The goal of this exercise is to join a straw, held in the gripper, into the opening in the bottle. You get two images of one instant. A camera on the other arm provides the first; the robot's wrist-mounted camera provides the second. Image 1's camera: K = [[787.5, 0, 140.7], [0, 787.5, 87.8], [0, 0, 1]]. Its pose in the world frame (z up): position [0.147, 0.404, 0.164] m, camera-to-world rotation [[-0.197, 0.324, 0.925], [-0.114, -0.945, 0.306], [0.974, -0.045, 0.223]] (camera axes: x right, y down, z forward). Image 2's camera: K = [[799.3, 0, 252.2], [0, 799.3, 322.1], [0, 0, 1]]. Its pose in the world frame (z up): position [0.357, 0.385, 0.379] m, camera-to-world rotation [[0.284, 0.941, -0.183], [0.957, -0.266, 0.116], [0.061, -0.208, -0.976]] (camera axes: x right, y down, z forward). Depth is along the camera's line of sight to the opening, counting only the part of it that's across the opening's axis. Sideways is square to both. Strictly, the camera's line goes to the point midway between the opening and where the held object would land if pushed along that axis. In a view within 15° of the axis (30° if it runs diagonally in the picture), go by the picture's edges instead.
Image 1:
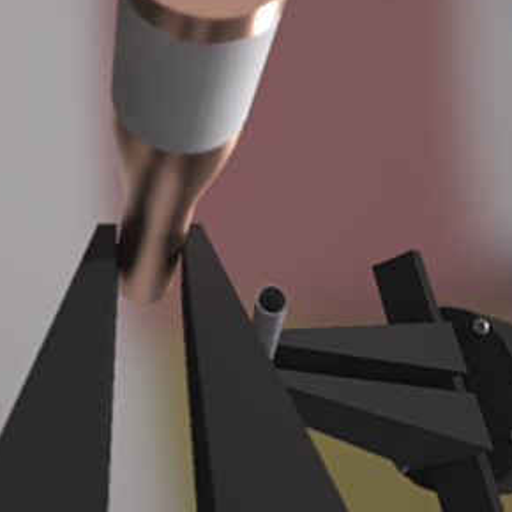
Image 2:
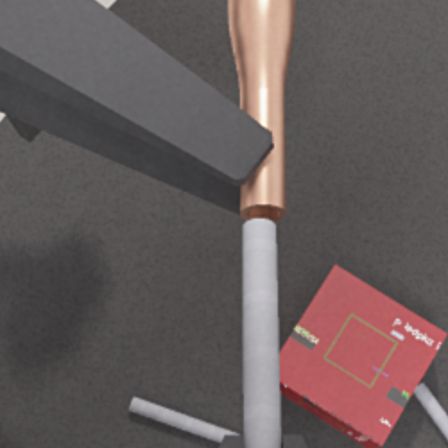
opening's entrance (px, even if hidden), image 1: (143, 275)
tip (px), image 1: (271, 299)
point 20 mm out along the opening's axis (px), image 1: (136, 311)
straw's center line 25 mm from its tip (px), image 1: (263, 335)
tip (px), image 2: (259, 227)
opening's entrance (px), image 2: (263, 214)
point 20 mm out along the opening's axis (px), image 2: (263, 292)
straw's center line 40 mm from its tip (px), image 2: (262, 418)
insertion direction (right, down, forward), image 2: [0.00, -0.96, 0.29]
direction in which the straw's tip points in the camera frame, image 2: [-0.01, -0.91, 0.42]
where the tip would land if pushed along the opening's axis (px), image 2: (259, 156)
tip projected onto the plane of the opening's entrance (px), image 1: (288, 270)
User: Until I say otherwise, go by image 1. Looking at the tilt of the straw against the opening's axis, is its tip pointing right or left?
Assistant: left
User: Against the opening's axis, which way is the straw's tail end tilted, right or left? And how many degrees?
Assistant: right, 7°
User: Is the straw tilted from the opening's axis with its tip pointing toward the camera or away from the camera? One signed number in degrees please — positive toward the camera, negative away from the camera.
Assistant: 4
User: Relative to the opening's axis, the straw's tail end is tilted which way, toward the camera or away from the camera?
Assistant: away
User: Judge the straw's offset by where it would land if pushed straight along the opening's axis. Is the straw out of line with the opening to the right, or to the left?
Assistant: right
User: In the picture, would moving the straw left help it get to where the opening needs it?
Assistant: Yes
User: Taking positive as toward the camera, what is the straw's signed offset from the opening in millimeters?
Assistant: -12.9 mm
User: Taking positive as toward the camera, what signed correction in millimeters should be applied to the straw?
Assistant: +12.9 mm
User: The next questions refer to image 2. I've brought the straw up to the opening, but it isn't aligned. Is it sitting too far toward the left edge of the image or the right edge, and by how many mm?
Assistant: The left edge, 0.9 mm
